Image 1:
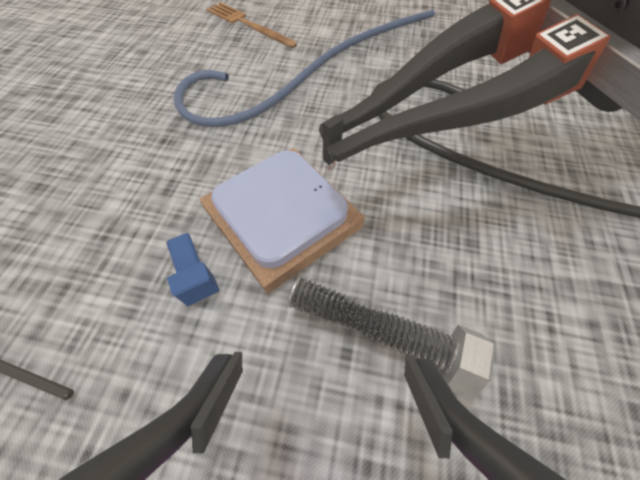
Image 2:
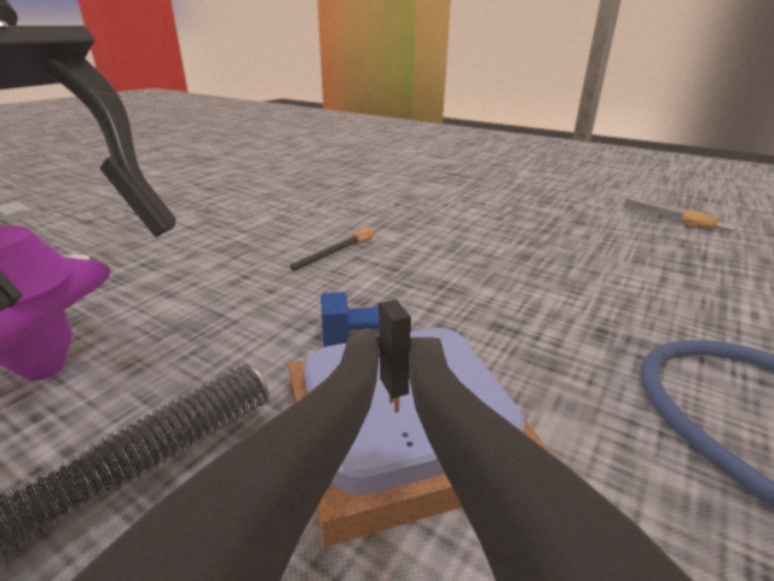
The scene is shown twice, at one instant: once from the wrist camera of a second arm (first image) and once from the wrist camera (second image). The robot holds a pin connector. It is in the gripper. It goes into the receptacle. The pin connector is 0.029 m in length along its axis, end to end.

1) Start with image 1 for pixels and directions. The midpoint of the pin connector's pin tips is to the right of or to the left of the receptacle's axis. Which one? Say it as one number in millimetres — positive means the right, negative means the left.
7.1

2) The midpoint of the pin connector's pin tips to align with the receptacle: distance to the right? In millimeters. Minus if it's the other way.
-7.1

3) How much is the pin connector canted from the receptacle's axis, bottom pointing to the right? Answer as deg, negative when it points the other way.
0

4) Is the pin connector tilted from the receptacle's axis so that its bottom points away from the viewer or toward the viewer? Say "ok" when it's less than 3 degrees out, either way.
ok

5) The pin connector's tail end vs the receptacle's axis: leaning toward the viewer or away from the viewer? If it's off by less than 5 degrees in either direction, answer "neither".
neither

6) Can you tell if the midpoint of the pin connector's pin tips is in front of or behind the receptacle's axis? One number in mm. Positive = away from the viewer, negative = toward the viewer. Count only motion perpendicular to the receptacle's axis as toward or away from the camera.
-1.8

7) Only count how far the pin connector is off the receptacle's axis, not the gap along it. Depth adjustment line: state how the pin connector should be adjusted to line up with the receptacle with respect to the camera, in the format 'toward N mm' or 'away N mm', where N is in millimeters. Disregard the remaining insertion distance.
away 1.8 mm

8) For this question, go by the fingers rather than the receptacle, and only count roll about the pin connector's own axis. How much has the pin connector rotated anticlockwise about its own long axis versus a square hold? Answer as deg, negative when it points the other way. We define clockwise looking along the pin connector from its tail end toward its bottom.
23
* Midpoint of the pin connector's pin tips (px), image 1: (331, 167)
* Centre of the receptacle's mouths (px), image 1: (318, 188)
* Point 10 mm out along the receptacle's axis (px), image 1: (317, 175)
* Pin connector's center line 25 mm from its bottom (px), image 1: (332, 127)
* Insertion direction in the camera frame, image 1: [-0.01, 0.50, 0.87]
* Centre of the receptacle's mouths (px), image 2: (407, 439)
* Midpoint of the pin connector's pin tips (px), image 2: (394, 406)
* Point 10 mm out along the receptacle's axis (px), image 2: (408, 412)
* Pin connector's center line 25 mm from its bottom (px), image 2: (394, 322)
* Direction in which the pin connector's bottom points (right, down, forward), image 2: [0.00, 0.87, 0.49]
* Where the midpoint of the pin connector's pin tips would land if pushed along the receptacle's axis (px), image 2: (392, 456)
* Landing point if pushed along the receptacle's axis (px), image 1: (330, 190)

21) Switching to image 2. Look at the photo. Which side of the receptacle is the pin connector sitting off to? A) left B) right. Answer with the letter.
A

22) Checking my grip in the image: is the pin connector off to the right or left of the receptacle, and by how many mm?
Left, 3.9 mm
